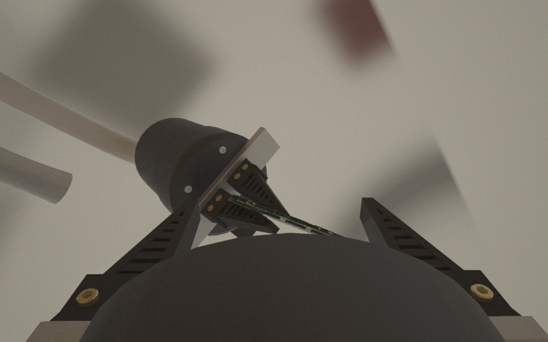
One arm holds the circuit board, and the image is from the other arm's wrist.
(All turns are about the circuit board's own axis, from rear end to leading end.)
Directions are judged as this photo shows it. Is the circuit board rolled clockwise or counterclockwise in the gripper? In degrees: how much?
Counterclockwise, 18°
